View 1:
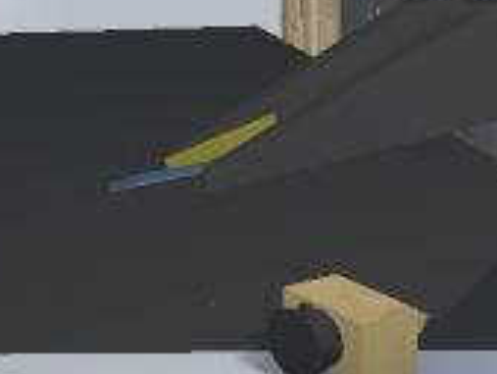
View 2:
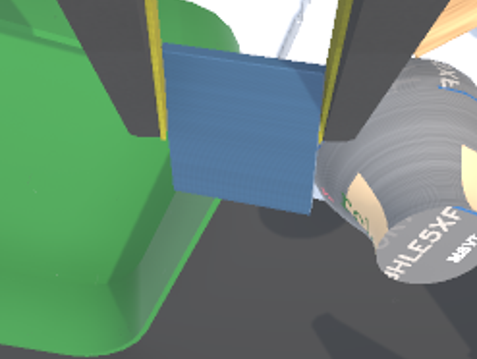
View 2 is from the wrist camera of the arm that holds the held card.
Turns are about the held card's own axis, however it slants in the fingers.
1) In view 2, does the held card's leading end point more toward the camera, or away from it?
away
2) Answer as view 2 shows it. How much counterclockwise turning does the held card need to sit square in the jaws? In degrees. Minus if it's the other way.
13
